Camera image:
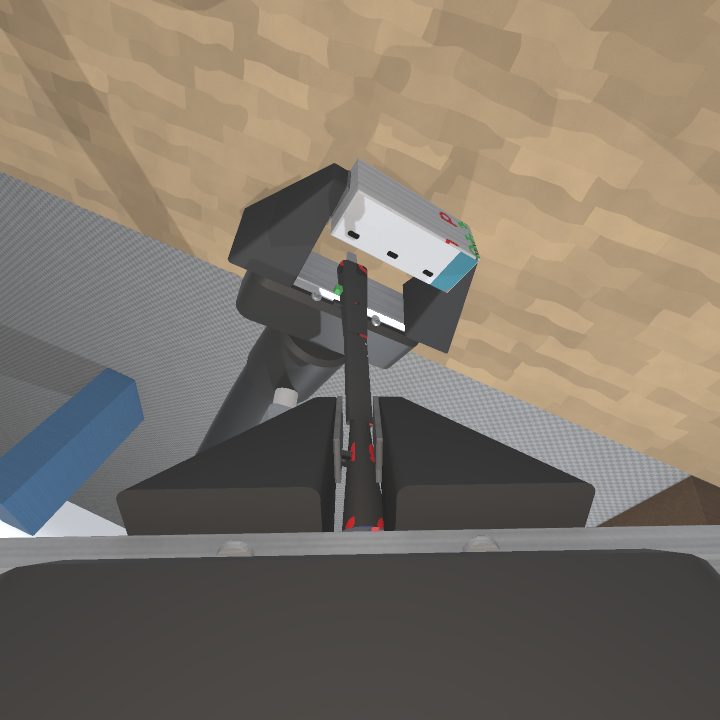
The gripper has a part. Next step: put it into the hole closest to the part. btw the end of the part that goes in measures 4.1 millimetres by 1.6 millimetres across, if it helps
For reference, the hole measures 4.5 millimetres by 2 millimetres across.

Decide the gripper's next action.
Twist the part 3° clockwise, as seen from its rear end. Shift the part 0.9 mm to the right and 6.1 mm nearer to the camera. Then slide it straight in.

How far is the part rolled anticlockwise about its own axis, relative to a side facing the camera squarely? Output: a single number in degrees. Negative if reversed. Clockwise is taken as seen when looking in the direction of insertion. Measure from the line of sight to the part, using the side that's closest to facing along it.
-29

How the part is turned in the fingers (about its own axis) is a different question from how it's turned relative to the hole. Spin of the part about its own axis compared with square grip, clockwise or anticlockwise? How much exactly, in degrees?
28° clockwise
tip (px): (351, 254)
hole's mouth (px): (353, 234)
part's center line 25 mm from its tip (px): (353, 298)
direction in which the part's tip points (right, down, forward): [-0.05, -0.78, 0.63]
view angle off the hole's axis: 33°
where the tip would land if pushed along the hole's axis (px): (351, 248)
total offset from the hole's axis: 6.2 mm
